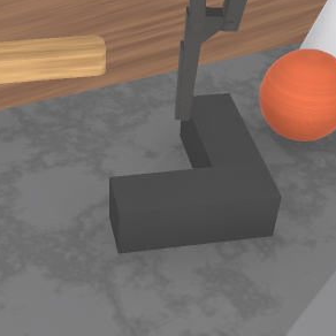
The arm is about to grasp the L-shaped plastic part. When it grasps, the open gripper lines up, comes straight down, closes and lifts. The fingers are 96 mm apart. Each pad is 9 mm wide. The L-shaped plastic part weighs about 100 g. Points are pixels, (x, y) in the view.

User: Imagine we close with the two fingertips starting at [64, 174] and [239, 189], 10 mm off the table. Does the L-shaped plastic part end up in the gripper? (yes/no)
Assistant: no
